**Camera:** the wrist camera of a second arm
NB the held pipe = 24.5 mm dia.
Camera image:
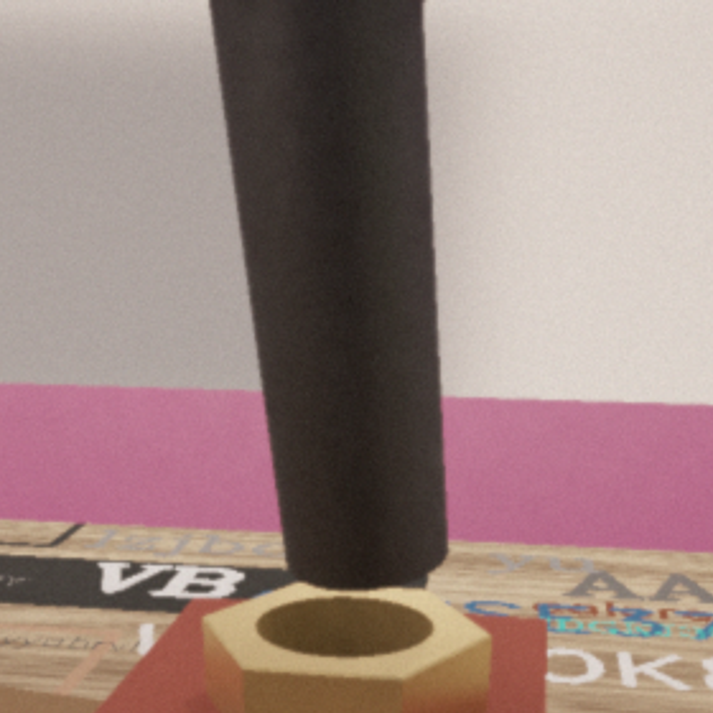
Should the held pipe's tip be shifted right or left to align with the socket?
left
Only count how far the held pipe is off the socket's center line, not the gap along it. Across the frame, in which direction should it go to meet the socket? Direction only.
left
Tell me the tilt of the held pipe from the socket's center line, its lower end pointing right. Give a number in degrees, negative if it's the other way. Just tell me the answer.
6
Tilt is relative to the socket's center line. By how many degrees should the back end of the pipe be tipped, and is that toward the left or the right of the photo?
6°, toward the right.
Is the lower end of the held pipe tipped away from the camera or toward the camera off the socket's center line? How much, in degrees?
away, 9°
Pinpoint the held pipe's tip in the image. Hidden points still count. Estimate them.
(366, 553)
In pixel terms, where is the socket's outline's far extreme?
(345, 596)
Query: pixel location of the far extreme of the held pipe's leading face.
(365, 520)
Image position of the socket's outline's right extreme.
(433, 626)
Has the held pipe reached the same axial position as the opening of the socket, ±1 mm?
no
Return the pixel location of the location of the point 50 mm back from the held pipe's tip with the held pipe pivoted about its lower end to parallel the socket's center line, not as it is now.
(374, 179)
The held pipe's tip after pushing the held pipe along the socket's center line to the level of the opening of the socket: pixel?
(365, 631)
